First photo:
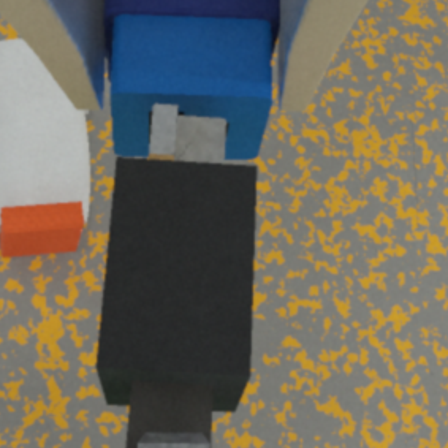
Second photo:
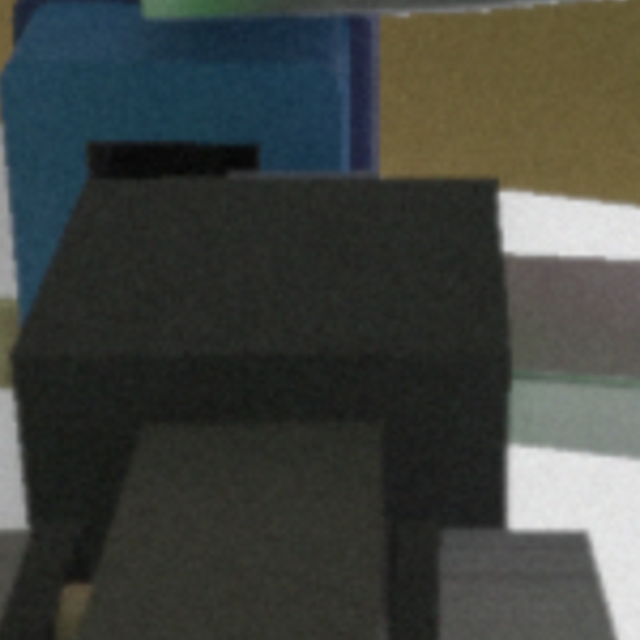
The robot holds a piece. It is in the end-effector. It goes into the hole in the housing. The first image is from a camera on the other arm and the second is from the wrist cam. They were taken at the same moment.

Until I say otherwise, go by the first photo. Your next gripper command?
Tilt the piece's back end 2.5° right, pivoting on its tip. Move the piece 9.1 mm to the far side. Then push it straight in.
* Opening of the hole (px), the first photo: (188, 128)
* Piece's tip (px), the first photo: (189, 121)
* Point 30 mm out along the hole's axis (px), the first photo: (185, 333)
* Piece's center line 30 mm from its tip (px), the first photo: (175, 340)
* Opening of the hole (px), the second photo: (176, 221)
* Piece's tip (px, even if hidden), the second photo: (307, 239)
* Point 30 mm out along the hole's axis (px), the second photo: (109, 443)
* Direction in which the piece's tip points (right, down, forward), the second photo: [-0.01, -0.43, 0.90]
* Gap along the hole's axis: 3.0 mm
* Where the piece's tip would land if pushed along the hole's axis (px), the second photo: (310, 220)
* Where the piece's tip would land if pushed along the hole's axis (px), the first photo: (189, 101)

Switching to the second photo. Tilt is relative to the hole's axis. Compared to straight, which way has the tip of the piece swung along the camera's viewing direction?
Away from the camera
